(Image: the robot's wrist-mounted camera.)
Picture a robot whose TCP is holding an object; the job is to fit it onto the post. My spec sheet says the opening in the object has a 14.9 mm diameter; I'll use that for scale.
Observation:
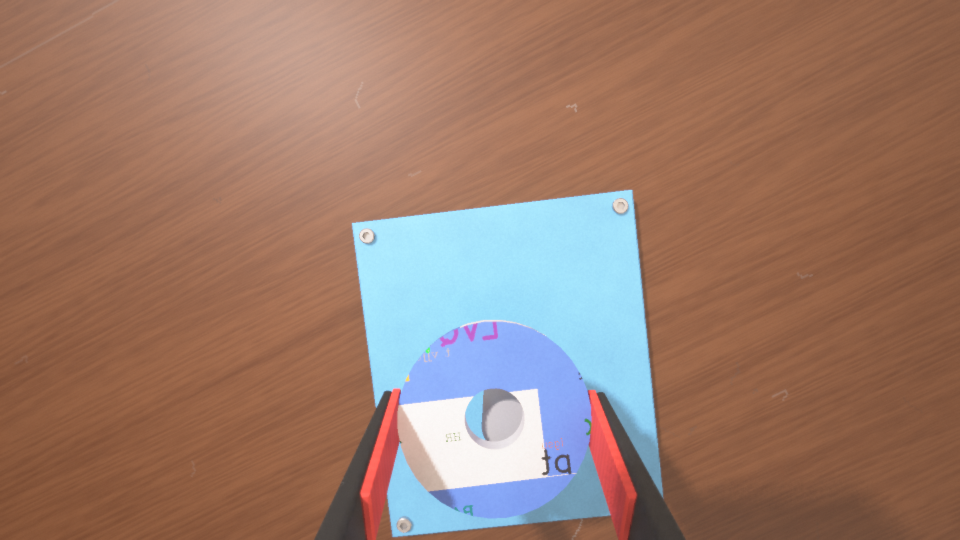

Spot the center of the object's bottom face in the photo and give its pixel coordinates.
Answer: (493, 412)
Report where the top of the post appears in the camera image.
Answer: (507, 426)
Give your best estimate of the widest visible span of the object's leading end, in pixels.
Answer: 187
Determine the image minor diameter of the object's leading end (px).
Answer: 183
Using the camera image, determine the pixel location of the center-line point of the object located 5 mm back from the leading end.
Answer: (494, 418)
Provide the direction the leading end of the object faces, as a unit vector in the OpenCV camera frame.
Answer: [0.00, 0.05, 1.00]
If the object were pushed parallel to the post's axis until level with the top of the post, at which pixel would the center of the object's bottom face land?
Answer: (493, 407)
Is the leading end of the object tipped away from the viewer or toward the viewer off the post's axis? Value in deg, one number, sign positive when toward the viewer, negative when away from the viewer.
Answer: -5
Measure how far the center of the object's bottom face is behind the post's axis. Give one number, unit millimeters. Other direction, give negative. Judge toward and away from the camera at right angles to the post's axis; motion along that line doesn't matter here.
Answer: -5.5
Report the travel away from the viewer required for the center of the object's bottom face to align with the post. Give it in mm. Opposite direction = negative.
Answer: +5.5
